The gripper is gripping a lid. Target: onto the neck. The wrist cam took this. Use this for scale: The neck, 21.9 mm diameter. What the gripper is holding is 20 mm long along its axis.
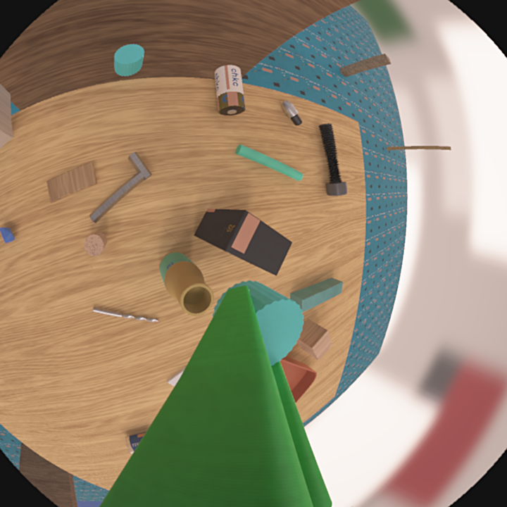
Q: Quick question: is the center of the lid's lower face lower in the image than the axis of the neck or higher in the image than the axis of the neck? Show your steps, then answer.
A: Leading end at [244, 312], neck at [197, 300]
Gap along the axis ≈ 45.1 mm
Pushed straight on, it lands at [206, 277]
Its miss has a component of 20.8 px toward the top of the picture
Scale that way ≈ 1.54 px/mm
Offset = 20.8 / 1.54 = 13.5 mm
=> higher
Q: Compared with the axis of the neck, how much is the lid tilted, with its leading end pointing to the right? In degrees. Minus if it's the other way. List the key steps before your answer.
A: Leading end at [244, 312]
10 mm back along its center line: [257, 324]
If it were straight, that would be at [258, 324]
The difference has a component of 0.2 px to the left
At about 2.46 px/mm, that's 0.2 / 2.46 = 0.1 mm
Its back end leans asin(0.1 / 10) = 1° that way, so its leading end points to the right
=> 1
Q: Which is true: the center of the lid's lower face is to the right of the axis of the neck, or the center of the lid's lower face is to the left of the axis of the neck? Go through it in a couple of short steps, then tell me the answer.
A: Leading end at [244, 312], neck at [197, 300]
Gap along the axis ≈ 45.1 mm
Pushed straight on, it lands at [206, 277]
Its miss has a component of 11.0 px to the right
Scale that way ≈ 1.61 px/mm
Offset = 11.0 / 1.61 = 6.8 mm
=> right
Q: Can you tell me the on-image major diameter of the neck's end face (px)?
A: 34
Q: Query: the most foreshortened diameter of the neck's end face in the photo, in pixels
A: 30
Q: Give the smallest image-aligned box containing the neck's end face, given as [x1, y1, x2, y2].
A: [180, 284, 213, 315]
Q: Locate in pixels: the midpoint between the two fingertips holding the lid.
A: [253, 320]
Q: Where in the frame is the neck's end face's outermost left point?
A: [180, 304]
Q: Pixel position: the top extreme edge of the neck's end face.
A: [195, 284]
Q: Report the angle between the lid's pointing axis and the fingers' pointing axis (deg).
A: 34
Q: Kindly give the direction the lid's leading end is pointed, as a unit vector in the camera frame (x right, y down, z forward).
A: [-0.53, -0.19, 0.83]
